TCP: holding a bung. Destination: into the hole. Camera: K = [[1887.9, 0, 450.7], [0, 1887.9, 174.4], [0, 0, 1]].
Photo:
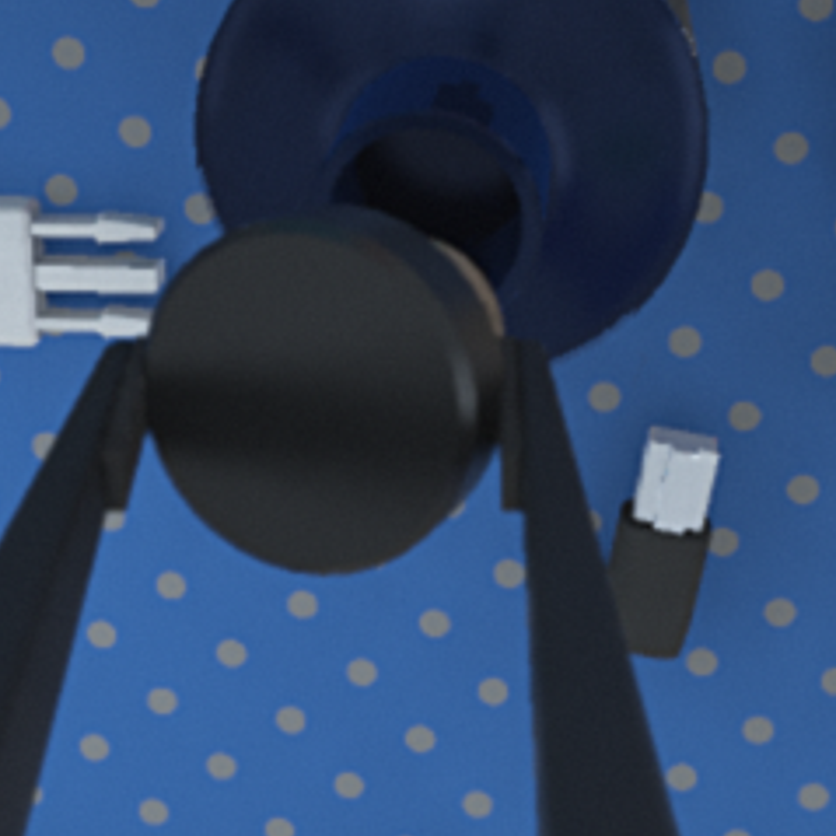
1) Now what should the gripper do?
Tilt the bung's tail end 17° right and 3° farther from the camera, pivoting on its leading end. Move the bung 2 mm left and 1 mm farther from the camera. Then slide it straight in.

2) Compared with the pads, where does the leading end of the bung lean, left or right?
right
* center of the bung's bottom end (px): (410, 332)
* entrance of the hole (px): (424, 224)
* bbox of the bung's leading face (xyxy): [320, 235, 503, 427]
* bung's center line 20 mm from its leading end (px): (321, 388)
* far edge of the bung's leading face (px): (383, 419)
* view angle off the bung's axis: 25°
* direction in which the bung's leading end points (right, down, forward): [0.34, -0.15, 0.93]
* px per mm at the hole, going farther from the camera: 8.8
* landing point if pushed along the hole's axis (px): (442, 220)
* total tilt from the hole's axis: 17°
